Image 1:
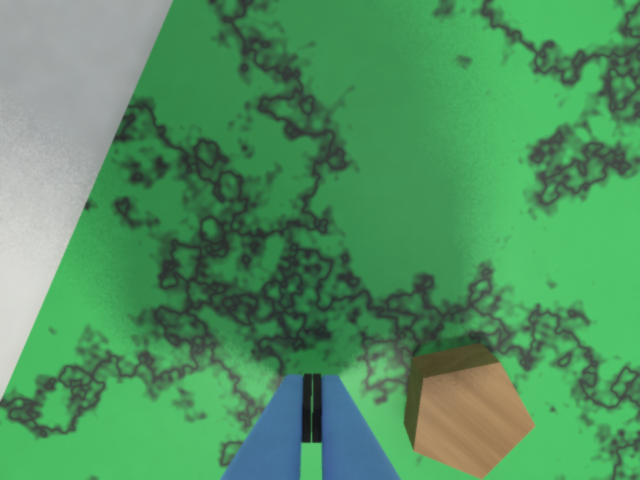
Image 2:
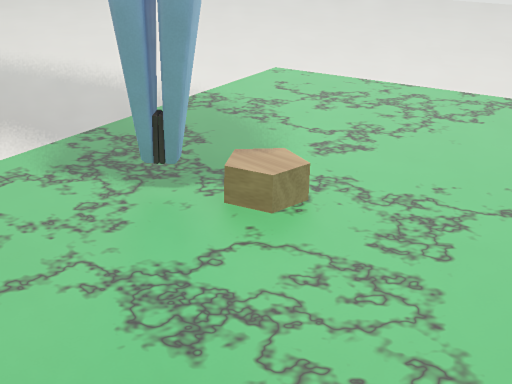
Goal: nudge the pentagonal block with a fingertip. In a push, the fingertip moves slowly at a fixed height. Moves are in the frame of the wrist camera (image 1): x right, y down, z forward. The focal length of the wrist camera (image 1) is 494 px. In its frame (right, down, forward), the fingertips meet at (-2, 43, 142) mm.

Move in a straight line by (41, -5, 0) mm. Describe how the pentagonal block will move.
It slides, and turns clockwise by about 35° (seen from above).
